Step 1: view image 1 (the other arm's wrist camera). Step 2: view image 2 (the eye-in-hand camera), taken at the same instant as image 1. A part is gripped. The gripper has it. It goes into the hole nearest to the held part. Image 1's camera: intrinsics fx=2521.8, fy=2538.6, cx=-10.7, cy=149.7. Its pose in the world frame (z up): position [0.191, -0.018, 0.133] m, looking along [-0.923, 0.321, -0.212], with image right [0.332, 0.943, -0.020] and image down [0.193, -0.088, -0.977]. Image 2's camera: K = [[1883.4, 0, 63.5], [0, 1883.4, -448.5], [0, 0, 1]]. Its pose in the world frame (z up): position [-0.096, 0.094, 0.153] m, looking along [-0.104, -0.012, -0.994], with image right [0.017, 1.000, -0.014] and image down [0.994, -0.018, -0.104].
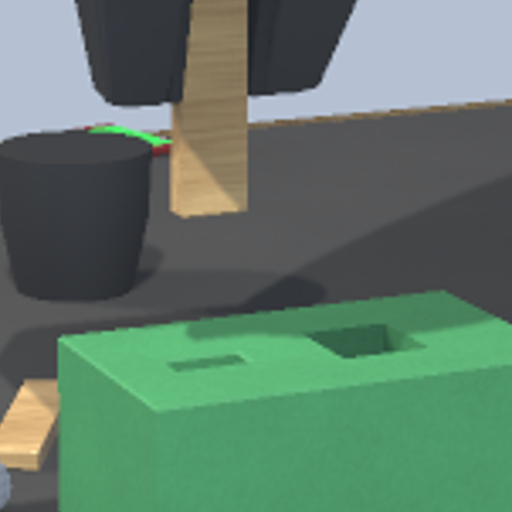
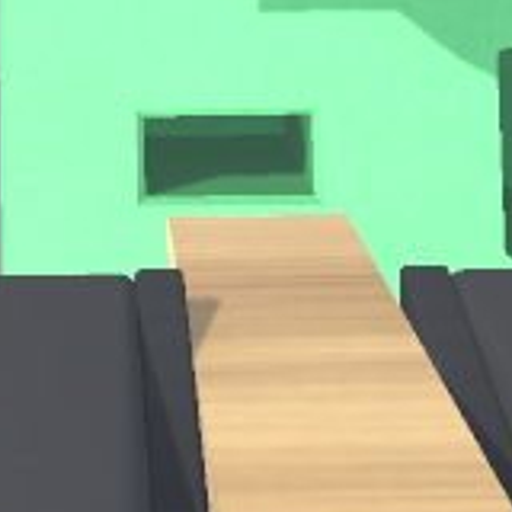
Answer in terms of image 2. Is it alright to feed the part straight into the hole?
Yes. It's lined up and straight, so guide it straight in.
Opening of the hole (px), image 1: [207, 360]
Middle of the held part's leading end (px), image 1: [209, 212]
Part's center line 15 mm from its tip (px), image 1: [209, 86]
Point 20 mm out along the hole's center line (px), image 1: [207, 196]
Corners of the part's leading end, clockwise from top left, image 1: [171, 213], [235, 206], [247, 212], [182, 219]
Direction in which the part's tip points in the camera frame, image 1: [0.02, 0.98, 0.21]
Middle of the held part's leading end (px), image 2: [258, 249]
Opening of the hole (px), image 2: [229, 157]
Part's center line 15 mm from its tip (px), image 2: [293, 352]
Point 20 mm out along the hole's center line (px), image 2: [261, 252]
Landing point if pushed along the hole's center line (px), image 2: [229, 164]
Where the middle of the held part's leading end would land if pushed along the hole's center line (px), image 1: [209, 361]
